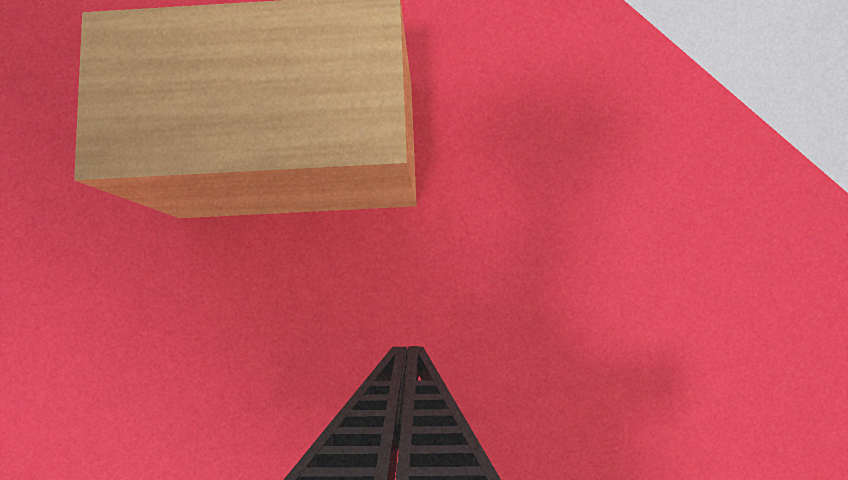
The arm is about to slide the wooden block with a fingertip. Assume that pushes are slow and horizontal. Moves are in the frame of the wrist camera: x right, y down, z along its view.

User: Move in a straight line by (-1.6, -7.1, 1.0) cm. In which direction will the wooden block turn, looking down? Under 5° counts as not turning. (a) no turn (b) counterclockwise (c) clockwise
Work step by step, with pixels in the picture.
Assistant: The push goes from (408, 357) to (360, 129).
In the picture, it goes mostly up.
The center of mass is at (272, 122). Projected to the push's height, it's at (259, 108).
The push's line passes right of the center of mass.
Pushing up, right of the center of mass, turns it counterclockwise.
Answer: b

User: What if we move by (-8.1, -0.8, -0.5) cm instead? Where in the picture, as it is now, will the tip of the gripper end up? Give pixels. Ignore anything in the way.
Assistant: (131, 332)

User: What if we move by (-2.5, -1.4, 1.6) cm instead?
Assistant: (335, 305)
